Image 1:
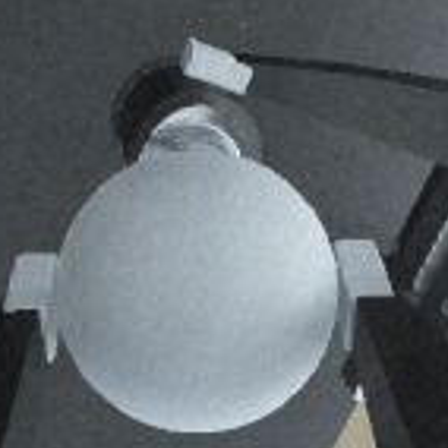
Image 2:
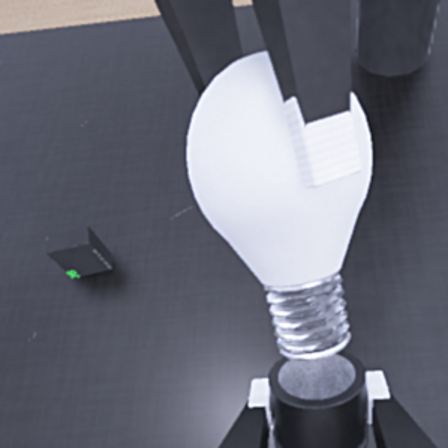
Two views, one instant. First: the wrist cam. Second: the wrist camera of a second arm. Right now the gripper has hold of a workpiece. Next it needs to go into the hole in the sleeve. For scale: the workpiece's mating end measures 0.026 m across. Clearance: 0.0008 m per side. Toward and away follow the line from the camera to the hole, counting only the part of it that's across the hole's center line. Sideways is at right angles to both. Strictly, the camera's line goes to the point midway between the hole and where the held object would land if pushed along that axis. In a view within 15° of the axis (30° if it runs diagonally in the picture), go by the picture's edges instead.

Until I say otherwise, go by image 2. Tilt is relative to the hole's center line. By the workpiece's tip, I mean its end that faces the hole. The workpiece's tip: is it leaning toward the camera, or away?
toward

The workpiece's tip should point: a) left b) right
a

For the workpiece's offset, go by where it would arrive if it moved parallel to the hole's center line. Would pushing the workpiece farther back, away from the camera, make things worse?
Yes
